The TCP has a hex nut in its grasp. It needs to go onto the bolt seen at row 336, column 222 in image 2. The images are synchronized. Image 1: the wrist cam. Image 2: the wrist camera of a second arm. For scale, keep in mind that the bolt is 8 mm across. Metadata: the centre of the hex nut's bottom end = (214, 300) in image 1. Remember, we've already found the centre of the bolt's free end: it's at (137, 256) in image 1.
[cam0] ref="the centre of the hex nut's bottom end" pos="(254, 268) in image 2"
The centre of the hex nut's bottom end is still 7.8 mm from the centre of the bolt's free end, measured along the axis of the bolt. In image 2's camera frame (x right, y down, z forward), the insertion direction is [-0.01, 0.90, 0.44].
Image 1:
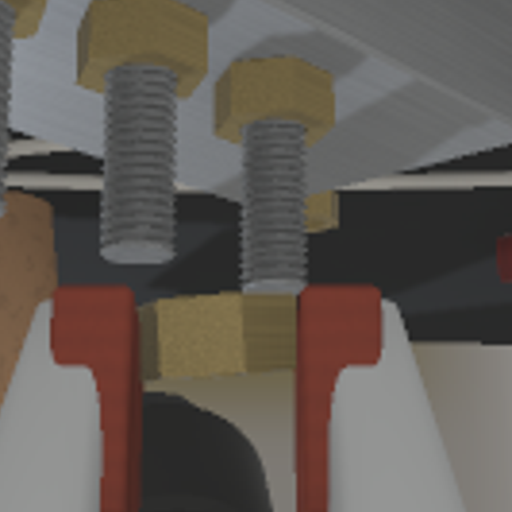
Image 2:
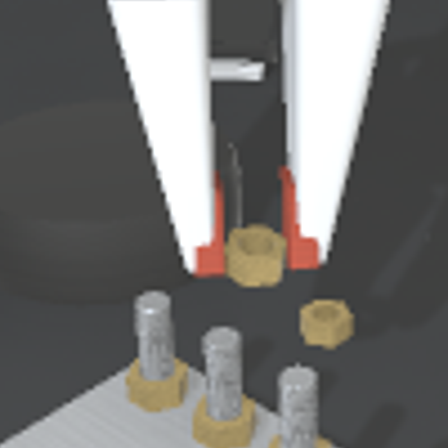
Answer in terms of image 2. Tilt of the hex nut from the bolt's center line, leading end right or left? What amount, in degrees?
left, 5°
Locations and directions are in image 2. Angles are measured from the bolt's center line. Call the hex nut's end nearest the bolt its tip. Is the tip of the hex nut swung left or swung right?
It's swung left.
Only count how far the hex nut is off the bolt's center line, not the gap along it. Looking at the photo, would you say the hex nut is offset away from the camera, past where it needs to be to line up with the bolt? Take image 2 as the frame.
Yes
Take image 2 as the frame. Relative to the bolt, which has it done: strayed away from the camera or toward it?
away
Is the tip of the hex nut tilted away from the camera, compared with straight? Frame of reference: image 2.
Yes
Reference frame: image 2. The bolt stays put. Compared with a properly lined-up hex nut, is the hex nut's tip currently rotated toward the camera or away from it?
The tip is rotated 8° away from the camera.
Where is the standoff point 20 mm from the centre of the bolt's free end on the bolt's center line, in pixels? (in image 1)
(133, 451)
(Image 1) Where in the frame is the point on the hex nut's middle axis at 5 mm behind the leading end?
(218, 355)
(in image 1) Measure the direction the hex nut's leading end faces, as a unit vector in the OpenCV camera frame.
[-0.07, -0.99, 0.11]
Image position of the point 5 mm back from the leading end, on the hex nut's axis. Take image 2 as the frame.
(255, 250)
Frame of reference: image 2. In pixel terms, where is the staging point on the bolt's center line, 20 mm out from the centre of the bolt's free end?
(219, 258)
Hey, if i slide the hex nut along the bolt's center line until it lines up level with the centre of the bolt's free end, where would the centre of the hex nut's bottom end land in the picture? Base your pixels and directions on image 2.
(254, 297)
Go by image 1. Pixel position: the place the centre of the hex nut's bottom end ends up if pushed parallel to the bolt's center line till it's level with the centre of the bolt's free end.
(214, 216)
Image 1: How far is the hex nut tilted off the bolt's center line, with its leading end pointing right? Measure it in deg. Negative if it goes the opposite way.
-4
